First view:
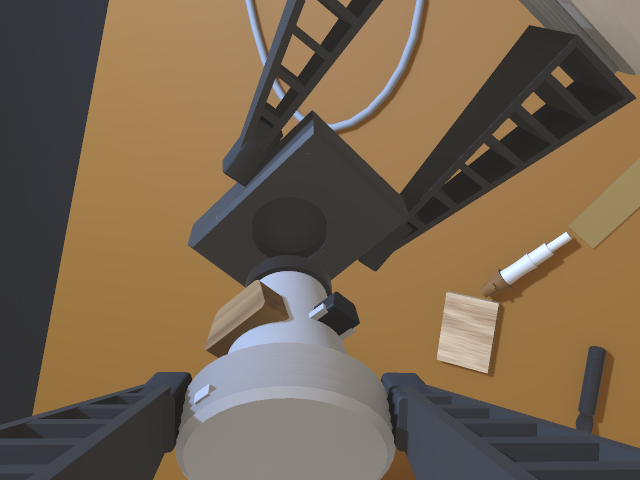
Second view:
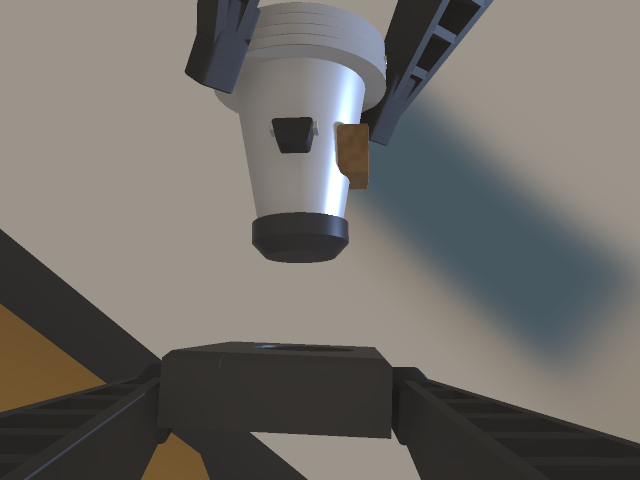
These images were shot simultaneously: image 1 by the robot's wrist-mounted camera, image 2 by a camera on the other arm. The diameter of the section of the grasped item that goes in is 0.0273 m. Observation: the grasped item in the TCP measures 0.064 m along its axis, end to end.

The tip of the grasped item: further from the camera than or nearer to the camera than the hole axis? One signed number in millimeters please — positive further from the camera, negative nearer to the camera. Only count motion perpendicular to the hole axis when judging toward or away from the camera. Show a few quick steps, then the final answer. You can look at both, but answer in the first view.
The first view: tip at [288, 280], hole at [289, 230]
The second view: tip at [300, 257], hole at [303, 348]
Let g be the gap along the axis, d the offset away from the first view's camera, and s the offset to the right in the first view
s ≈ -0.1 mm
In the first view it looks 15.9 mm out along the axis: 0.53 g + 0.85 d = 15.9
In the second view it looks 25.1 mm out along the axis: 1.0 g + 0.04 d - 0.03 s = 25.1
Solving: g = 25.0 mm, d = 3.1 mm
Final answer: 3.1

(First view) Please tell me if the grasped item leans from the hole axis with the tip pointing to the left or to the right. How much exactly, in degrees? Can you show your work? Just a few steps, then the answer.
Tip at [288, 280]
50 mm back along its center line: [286, 411]
If it were straight, that would be at [288, 400]
The difference has a component of 1.2 px to the left
At about 4.0 px/mm, that's 1.2 / 4.0 = 0.3 mm
Its rear end leans asin(0.3 / 50) = 0° that way
Final answer: 0 degrees

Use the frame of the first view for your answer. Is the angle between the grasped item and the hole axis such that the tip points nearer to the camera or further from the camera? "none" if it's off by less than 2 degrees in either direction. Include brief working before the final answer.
Tip at [288, 280]
50 mm back along its center line: [286, 411]
If it were straight, that would be at [288, 400]
The difference has a component of 10.8 px further from the camera
At about 2.73 px/mm, that's 10.8 / 2.73 = 4.0 mm
Its rear end leans asin(4.0 / 50) = 5° that way, so its tip points nearer to the camera
Final answer: Nearer
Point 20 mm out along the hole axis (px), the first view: [289, 263]
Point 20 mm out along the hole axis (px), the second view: [306, 274]
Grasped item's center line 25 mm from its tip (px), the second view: [300, 172]
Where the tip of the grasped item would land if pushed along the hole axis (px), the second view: [296, 347]
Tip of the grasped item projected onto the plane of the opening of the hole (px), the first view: [289, 238]
